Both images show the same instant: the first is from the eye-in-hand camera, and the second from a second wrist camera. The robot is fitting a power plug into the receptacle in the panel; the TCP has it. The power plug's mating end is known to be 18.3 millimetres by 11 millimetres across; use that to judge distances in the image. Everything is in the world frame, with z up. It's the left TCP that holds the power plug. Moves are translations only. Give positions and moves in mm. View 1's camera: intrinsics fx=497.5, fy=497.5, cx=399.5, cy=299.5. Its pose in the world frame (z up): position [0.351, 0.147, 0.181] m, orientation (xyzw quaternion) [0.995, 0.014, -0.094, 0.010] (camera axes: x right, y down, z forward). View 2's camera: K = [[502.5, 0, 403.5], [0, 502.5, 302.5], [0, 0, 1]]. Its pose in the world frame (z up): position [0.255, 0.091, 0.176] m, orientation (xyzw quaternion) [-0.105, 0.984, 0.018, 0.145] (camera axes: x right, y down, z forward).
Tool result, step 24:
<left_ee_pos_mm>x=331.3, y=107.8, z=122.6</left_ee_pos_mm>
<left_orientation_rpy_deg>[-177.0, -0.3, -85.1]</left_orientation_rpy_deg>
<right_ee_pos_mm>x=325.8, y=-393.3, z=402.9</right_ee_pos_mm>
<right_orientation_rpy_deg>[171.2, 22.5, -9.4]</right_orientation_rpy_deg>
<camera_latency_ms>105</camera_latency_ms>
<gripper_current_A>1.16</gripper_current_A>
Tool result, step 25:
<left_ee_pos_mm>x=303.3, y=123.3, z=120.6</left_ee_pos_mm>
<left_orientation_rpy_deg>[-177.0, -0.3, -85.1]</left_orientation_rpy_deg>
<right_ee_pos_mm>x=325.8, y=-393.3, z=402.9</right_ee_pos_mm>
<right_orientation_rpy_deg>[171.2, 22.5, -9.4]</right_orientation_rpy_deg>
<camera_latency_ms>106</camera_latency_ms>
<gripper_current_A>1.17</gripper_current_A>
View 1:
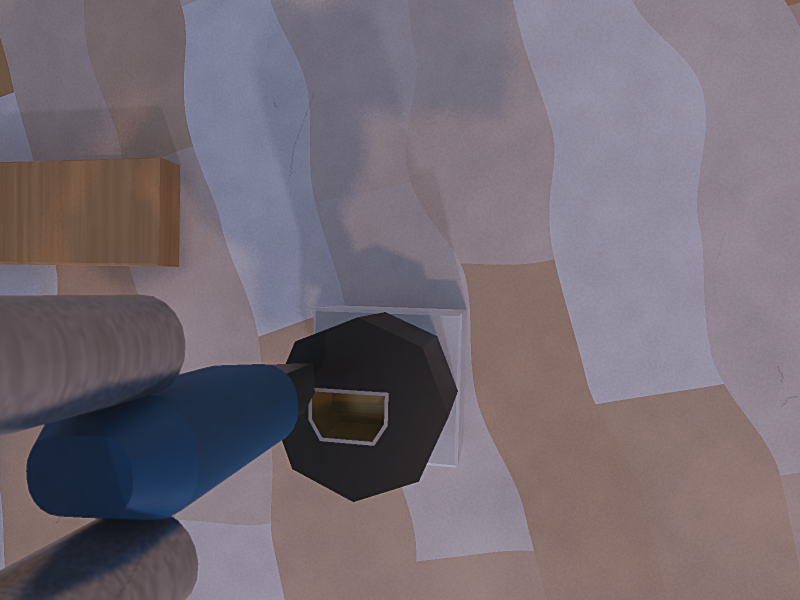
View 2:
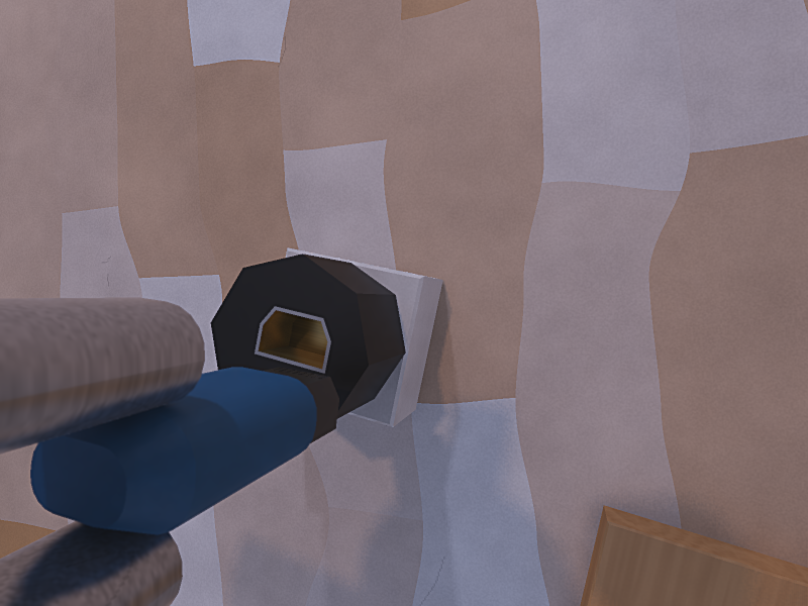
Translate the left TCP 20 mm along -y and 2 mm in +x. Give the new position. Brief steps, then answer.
Now at x=303.3, y=123.3, z=120.6
Move by x=2.0, y=-20.0, z=0.0
x: 303.3 + 2.0 = 305.3
y: 123.3 - 20.0 = 103.3
z: 120.6 + 0.0 = 120.6
Answer: x=305.3, y=103.3, z=120.6

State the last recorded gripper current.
1.17 A

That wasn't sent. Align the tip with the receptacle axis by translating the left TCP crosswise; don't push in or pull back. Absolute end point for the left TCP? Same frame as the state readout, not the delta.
x=315.8, y=114.0, z=120.6
